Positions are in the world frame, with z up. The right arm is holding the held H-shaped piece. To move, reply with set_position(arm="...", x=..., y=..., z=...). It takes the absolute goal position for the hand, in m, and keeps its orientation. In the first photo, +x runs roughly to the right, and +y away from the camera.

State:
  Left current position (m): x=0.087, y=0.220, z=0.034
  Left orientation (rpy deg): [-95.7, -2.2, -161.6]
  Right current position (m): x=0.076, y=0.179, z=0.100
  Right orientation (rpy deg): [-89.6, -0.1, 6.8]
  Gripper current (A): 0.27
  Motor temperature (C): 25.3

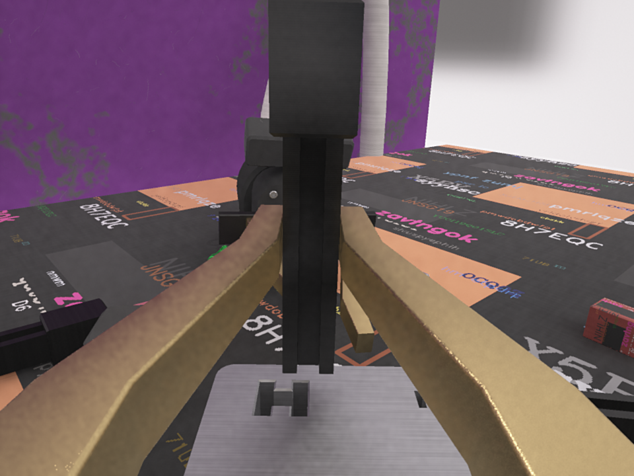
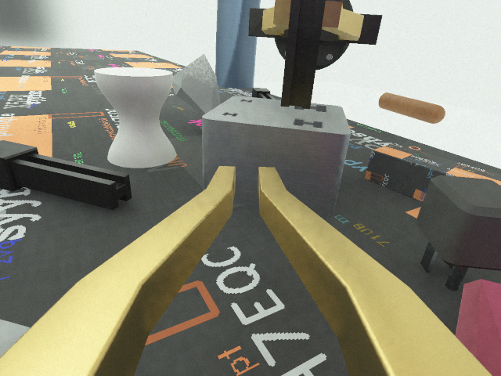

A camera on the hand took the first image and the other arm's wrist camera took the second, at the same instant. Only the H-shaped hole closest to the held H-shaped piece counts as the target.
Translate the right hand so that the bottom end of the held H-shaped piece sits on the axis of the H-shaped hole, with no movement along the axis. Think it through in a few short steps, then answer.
Now at x=0.076, y=0.179, z=0.100
Move by x=-0.007, y=-0.006, z=0.000
x: 0.076 - 0.007 = 0.069
y: 0.179 - 0.006 = 0.173
z: 0.100 + 0.000 = 0.100
Final answer: set_position(arm="right", x=0.069, y=0.173, z=0.100)
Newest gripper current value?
0.27 A
